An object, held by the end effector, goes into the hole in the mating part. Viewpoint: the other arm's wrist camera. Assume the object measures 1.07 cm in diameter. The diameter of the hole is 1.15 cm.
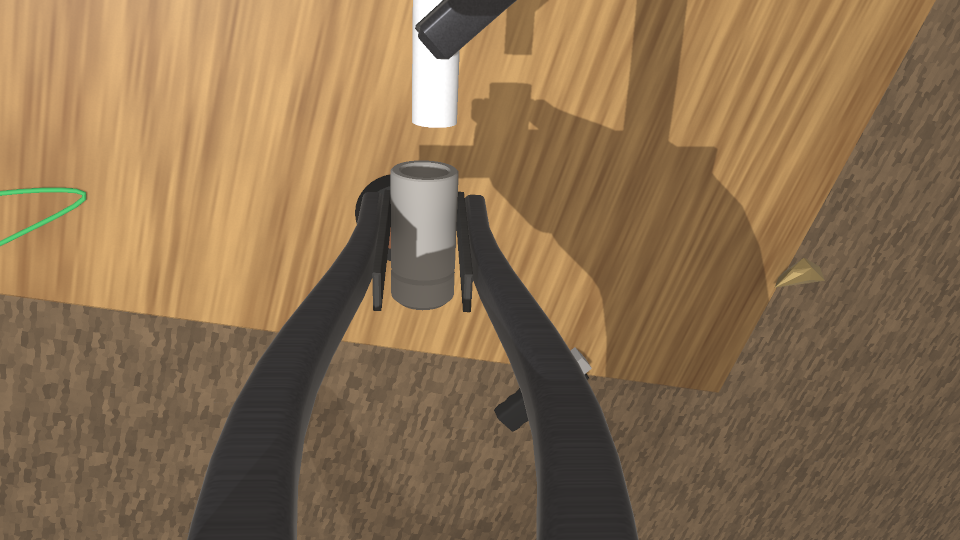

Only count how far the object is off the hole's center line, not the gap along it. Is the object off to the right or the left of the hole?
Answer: It's off to the right.
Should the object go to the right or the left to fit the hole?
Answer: It should go to the left.
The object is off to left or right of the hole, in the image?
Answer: Right
